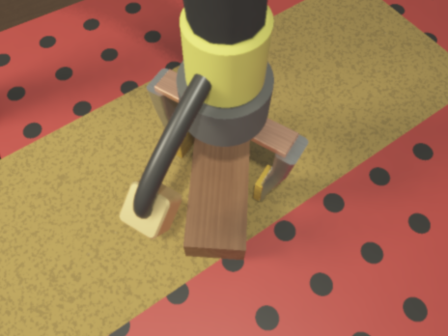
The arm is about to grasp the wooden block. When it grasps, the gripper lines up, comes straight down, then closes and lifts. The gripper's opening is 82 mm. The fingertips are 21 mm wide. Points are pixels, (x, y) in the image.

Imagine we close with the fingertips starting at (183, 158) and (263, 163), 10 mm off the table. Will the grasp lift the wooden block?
Yes
